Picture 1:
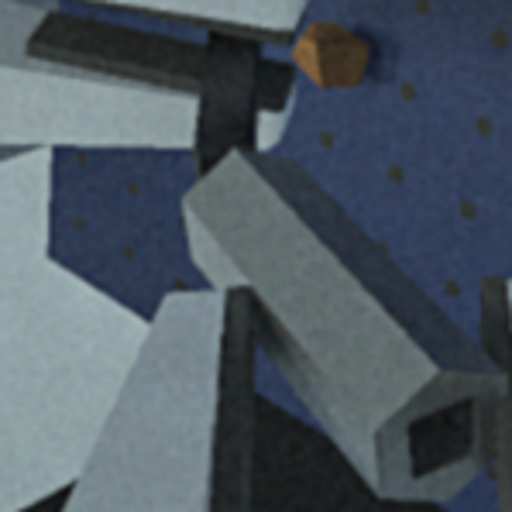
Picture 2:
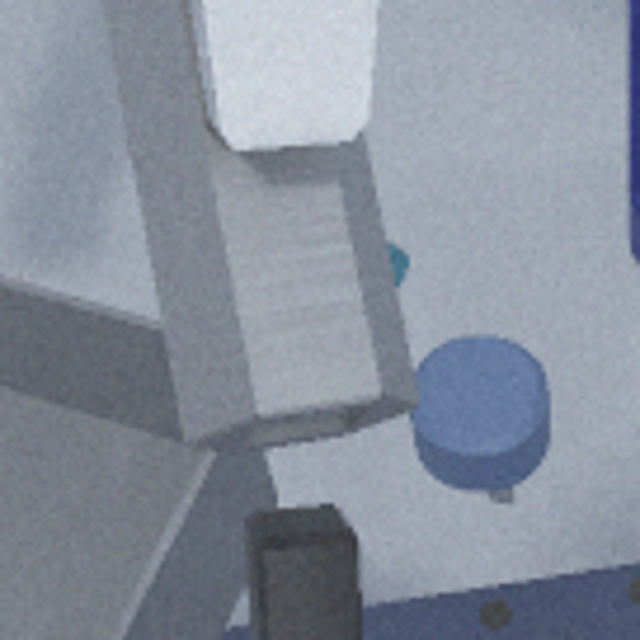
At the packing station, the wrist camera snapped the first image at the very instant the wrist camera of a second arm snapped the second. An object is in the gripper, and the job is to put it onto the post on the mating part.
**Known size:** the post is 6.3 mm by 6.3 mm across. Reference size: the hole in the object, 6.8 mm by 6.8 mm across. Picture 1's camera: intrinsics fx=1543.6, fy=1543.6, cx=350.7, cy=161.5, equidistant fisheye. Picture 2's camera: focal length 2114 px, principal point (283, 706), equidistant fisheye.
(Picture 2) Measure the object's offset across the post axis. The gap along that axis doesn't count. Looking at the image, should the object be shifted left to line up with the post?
Yes
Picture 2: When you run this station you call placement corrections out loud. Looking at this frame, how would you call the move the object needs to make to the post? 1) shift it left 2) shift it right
1
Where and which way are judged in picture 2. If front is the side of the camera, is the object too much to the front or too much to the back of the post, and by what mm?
Too much to the back, 2.3 mm.
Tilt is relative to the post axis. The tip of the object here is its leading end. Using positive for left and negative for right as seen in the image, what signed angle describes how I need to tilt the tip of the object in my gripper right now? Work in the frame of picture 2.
8°
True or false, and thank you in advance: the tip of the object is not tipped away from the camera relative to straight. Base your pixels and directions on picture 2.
True
